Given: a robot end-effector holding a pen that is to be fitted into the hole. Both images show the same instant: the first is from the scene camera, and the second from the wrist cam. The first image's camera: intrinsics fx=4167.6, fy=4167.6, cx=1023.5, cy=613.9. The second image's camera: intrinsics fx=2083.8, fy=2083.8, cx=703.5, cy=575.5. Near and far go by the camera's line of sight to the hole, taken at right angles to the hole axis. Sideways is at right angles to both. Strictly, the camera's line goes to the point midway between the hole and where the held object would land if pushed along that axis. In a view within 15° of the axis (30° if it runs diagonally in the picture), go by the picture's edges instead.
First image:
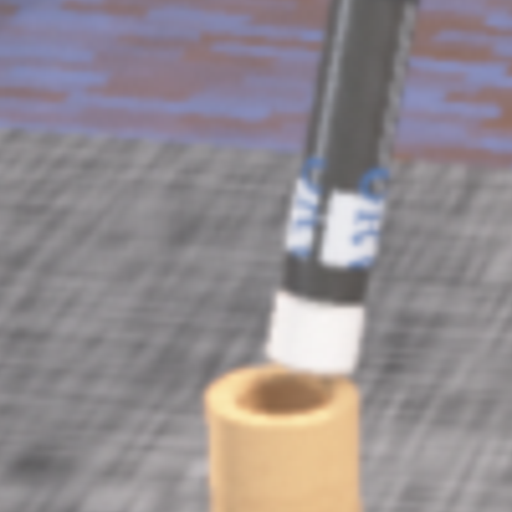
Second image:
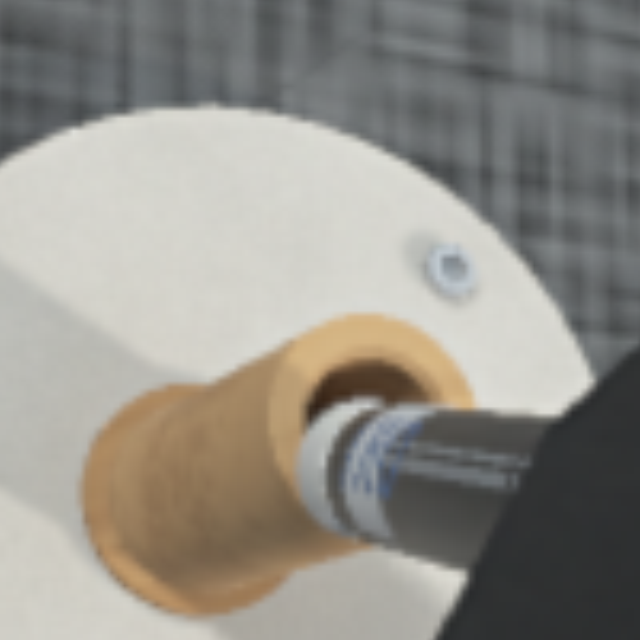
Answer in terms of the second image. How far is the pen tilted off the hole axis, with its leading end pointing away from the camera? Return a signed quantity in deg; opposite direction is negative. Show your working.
Leading end at (361, 469)
30 mm back along its center line: (488, 494)
If it were straight, that would be at (552, 397)
The difference has a component of 87.4 px towards the camera
At about 13.37 px/mm, that's 87.4 / 13.37 = 6.5 mm
Its back end leans asin(6.5 / 30) = 13° that way, so its leading end points away from the camera
=> 13

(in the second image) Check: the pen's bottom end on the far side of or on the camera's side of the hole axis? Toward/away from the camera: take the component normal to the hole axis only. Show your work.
The second image: leading end at (361, 469), hole at (378, 426)
The first image: leading end at (310, 367), hole at (282, 395)
Let g be the gap along the axis, d the offset away from the second image's camera, and s the offset downward in the second image
s ≈ 2.6 mm
In the second image it looks -2.5 mm out along the axis: 0.45 g + 0.89 d - 0.02 s = -2.5
In the first image it looks 3.4 mm out along the axis: 0.91 g - 0.06 d + 0.4 s = 3.4
Solving: g = 2.3 mm, d = -3.9 mm
=> camera's side

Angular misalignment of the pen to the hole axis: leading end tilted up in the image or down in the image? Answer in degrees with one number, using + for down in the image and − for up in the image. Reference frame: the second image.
-8
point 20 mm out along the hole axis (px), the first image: (277, 244)
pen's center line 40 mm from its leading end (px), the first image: (365, 51)
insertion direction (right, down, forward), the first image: [-0.05, 0.89, 0.45]
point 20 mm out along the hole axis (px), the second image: (497, 377)
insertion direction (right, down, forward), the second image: [-0.55, 0.11, 0.83]
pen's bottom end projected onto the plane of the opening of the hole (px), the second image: (349, 473)
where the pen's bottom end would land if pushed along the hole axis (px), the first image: (310, 384)
